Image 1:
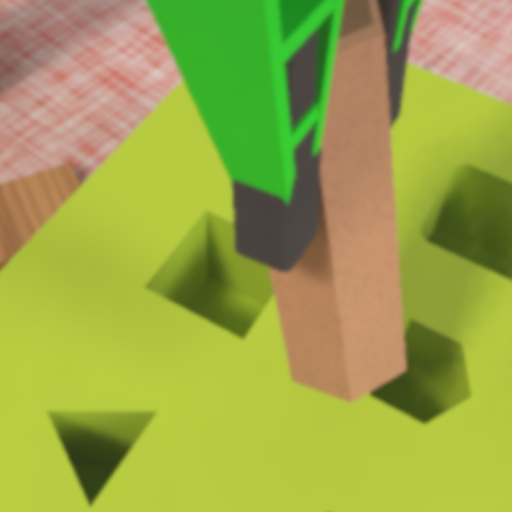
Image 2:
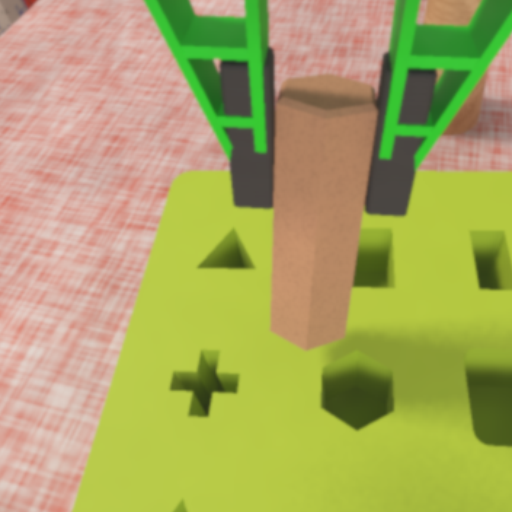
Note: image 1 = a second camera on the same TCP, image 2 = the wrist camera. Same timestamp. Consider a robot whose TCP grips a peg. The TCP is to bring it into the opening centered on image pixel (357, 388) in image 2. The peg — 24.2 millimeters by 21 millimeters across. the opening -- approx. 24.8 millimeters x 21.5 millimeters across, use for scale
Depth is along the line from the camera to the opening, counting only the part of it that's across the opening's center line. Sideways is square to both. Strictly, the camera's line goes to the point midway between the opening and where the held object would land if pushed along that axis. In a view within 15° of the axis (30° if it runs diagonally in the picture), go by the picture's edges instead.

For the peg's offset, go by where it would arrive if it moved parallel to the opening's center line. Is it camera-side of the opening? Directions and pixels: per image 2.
No.
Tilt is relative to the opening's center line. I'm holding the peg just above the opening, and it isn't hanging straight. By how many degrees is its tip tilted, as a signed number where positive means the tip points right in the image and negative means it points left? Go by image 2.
-6.6°
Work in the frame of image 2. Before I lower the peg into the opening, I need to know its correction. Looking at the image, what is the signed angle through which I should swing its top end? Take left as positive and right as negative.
6.6°
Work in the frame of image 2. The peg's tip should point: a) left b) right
b
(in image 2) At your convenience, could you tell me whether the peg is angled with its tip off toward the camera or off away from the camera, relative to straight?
Toward
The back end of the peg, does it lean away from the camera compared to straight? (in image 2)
Yes
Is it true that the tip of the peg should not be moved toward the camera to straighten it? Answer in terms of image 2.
Yes
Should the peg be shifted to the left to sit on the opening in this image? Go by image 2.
No
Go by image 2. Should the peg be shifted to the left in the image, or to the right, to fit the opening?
It should be shifted to the right.
